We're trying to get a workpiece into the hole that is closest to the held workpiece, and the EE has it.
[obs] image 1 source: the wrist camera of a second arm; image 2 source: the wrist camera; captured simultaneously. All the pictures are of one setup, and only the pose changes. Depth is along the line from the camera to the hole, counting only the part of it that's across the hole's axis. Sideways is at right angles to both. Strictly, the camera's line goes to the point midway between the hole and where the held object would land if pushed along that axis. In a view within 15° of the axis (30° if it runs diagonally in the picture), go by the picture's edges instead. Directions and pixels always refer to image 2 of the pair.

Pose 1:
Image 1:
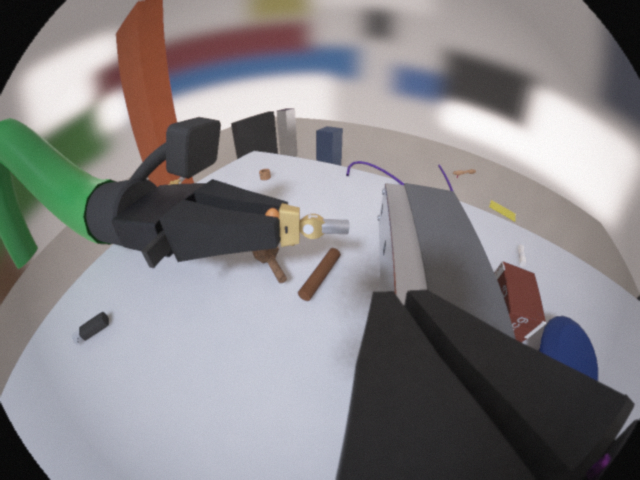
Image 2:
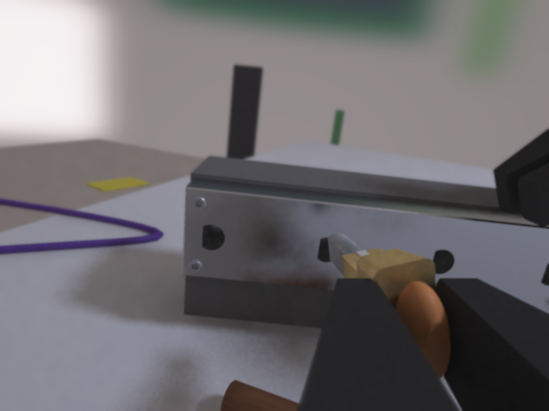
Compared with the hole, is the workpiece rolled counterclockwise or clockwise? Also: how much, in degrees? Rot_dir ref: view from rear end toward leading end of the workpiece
15.0° counterclockwise
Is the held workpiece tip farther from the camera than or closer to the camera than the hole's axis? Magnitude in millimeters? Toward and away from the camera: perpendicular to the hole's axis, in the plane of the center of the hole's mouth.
11.7 mm closer
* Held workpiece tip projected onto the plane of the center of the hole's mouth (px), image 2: [325, 220]
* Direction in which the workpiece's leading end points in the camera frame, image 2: [-0.19, -0.25, 0.95]

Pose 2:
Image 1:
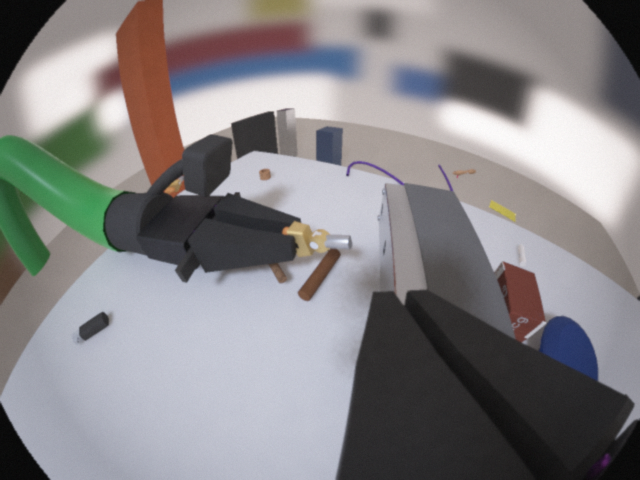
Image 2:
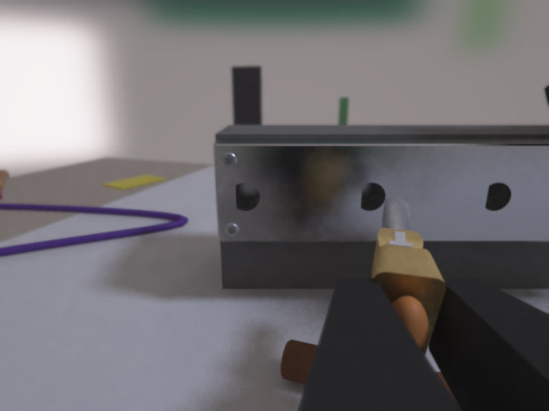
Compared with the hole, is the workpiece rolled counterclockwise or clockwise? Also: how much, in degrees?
0.0°
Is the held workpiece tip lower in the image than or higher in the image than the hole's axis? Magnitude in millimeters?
2.2 mm higher
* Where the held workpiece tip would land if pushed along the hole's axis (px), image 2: [373, 191]
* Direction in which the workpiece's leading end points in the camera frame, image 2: [0.22, -0.54, 0.81]

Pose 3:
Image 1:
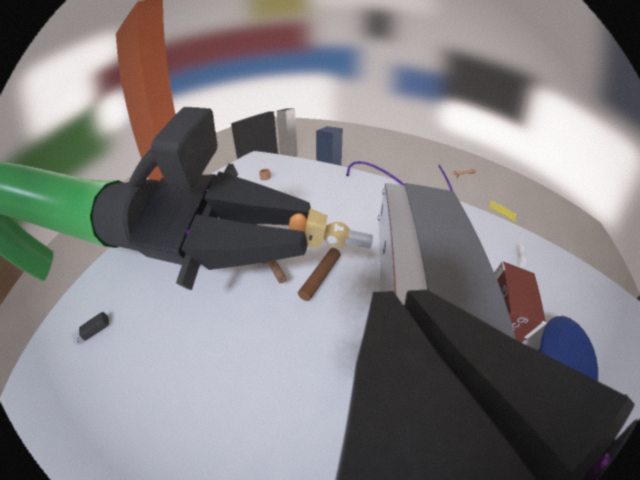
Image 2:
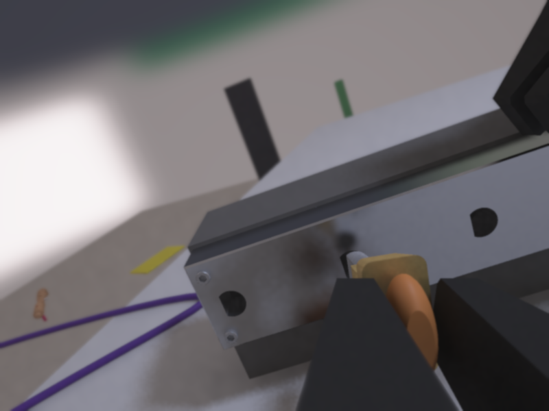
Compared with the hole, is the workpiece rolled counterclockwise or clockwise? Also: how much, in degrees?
10.8° clockwise
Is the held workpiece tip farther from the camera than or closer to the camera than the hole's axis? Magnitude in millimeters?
4.5 mm closer
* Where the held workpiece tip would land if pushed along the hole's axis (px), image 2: [350, 252]
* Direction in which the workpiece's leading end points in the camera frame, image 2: [0.00, -0.10, 0.99]
